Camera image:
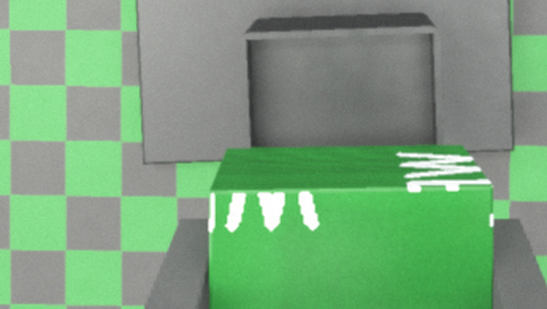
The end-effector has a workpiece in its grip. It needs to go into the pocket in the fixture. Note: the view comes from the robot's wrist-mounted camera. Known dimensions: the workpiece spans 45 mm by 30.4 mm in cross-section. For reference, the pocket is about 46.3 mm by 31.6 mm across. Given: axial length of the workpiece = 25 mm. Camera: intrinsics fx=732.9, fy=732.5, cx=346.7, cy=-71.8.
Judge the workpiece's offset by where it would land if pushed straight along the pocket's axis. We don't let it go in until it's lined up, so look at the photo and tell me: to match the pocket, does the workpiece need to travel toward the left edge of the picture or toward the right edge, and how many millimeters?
Toward the left edge, 1.1 mm
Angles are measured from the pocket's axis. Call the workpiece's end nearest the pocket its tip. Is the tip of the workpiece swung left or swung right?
It's swung left.
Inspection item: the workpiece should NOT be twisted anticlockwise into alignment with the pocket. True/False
False
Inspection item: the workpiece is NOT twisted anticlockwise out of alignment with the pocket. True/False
True
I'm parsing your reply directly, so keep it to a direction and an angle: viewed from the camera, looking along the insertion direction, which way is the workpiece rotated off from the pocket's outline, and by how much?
clockwise 2.1°
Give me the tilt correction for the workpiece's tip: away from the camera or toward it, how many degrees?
Toward the camera, 3.0°
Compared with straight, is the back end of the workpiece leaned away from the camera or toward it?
Toward the camera
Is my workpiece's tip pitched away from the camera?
Yes.
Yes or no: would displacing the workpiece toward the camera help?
Yes
